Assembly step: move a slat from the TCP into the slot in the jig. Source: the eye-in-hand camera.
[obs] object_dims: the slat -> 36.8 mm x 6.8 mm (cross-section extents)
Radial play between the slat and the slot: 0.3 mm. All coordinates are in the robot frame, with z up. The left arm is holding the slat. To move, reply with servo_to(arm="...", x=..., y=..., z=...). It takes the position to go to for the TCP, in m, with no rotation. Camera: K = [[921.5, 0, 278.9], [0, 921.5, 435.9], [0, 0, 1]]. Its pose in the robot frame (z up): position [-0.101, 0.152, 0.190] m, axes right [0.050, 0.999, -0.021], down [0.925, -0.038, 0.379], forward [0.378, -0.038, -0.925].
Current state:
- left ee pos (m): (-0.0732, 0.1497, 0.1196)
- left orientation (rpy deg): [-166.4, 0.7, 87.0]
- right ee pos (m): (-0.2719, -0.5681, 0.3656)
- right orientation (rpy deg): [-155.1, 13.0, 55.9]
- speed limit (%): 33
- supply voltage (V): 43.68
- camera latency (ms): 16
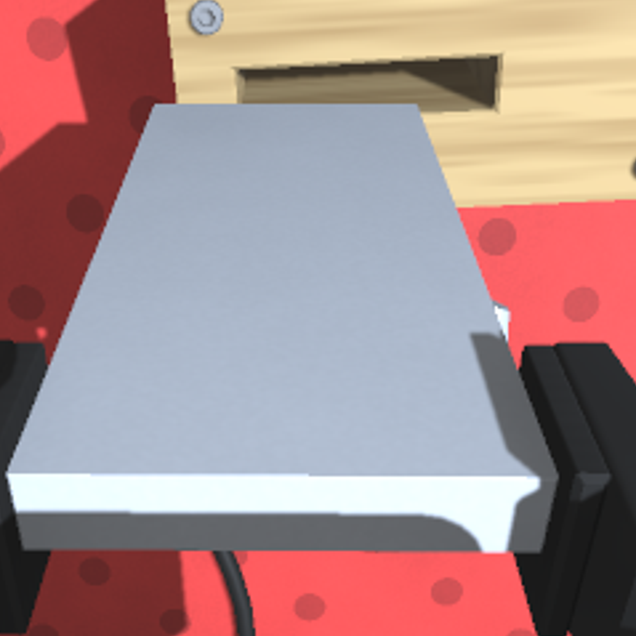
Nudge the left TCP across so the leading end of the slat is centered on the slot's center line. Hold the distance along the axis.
servo_to(arm="left", x=-0.0763, y=0.1615, z=0.1203)
